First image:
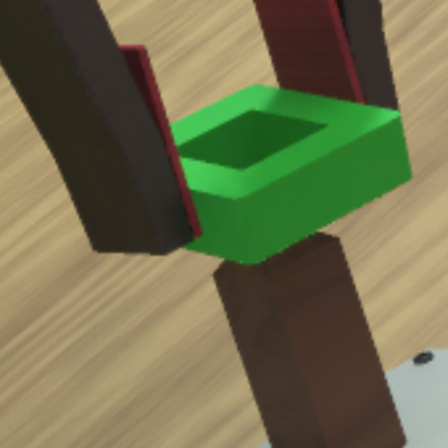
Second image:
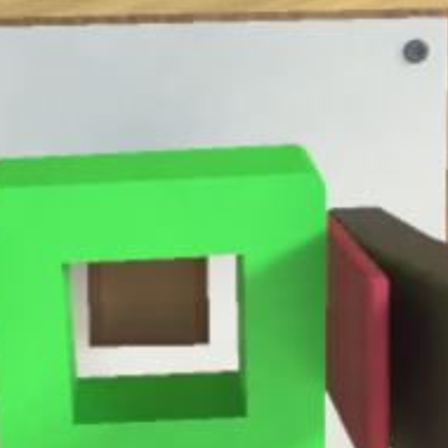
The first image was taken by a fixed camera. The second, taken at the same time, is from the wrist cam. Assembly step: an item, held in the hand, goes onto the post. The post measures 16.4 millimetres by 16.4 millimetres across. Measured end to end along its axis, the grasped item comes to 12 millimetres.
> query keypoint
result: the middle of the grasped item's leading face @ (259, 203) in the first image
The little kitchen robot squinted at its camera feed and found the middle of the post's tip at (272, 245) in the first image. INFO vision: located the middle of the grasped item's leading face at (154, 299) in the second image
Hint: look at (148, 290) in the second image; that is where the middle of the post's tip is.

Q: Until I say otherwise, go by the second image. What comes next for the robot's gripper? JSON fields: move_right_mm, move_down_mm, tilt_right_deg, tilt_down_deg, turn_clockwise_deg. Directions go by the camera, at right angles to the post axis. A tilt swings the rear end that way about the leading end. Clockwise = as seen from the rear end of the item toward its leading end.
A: {"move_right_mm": -0.7, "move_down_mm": 0.5, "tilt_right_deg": -1, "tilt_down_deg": -11, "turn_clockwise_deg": 2}

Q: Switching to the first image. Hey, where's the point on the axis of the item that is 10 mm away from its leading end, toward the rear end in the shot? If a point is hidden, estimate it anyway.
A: (249, 151)

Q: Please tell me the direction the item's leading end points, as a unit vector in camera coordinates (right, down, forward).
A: [0.14, 0.93, 0.33]

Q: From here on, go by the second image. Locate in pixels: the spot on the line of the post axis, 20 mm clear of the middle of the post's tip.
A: (149, 327)

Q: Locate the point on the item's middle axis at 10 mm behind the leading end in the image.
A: (155, 333)

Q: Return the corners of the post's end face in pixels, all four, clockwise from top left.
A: (100, 245), (194, 243), (195, 335), (102, 336)

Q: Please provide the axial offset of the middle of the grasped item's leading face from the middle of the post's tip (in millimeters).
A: 7.5

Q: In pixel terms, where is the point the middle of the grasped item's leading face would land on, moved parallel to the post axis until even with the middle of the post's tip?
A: (153, 287)

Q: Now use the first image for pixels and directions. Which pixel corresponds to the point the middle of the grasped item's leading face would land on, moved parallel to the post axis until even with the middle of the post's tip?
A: (273, 243)

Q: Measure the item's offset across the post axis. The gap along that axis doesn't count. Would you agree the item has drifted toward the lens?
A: No

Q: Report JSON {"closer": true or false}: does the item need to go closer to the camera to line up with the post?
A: {"closer": true}
